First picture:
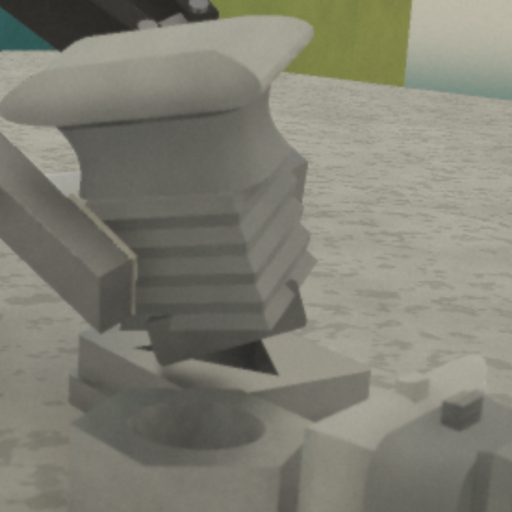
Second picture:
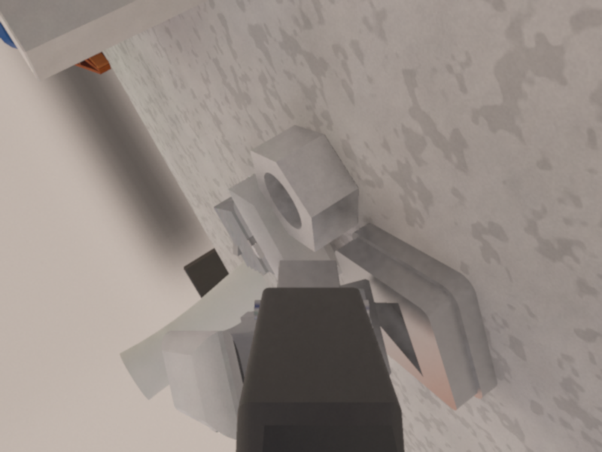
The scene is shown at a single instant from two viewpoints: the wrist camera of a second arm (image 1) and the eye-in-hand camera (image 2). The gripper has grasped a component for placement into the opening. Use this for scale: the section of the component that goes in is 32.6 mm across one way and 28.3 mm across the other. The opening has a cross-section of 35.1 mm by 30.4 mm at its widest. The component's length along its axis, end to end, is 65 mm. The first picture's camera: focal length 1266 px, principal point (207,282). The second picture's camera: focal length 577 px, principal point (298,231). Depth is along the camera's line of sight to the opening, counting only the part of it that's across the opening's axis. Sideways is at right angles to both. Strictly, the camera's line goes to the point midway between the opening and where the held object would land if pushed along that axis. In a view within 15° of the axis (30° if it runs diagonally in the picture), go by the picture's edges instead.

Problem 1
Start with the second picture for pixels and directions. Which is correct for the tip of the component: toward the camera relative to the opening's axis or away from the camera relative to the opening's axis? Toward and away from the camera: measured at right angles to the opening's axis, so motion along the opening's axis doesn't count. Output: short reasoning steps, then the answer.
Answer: The second picture: leading end at (366,326), opening at (392,327)
The first picture: leading end at (229,327), opening at (222,350)
Let g be the gap along the axis, d the offset away from the second picture's camera, and s the offset downward in the second picture
s ≈ -5.5 mm
In the second picture it looks 7.2 mm out along the axis: 0.95 g + 0.3 d = 7.2
In the first picture it looks 1.2 mm across the axis (right is positive): 0.99 d + 0.13 s = 1.2
Solving: g = 7.0 mm, d = 1.9 mm
Final answer: away

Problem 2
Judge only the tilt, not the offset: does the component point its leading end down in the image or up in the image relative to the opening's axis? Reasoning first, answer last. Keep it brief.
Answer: Leading end at (366,326)
50 mm back along its center line: (230,367)
If it were straight, that would be at (243,413)
The difference has a component of 42.9 px up in the image
At about 3.23 px/mm, that's 42.9 / 3.23 = 13.3 mm
Its tail end leans asin(13.3 / 50) = 15° that way, so its leading end points down in the image
Final answer: down

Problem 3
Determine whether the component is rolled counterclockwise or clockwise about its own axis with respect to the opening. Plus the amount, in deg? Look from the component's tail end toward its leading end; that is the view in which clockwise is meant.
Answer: counterclockwise, 29°

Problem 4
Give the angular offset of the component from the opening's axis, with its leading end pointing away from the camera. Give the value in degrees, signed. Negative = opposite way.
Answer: 16

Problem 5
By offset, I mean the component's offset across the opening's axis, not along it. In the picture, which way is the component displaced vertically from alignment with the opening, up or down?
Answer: Up

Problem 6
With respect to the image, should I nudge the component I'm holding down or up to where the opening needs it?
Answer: down
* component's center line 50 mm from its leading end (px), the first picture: (167,116)
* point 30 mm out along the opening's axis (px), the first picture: (231,218)
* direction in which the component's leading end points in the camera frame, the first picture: [0.25, 0.86, 0.44]
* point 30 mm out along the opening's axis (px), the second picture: (322,378)
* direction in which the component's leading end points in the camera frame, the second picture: [0.88, -0.18, 0.44]
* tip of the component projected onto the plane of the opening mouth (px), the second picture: (381,315)
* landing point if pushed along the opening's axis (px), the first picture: (227,358)

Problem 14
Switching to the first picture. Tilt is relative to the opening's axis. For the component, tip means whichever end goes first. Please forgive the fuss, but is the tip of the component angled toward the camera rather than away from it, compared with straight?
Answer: No

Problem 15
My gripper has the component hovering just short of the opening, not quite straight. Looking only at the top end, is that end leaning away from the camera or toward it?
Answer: Toward the camera.
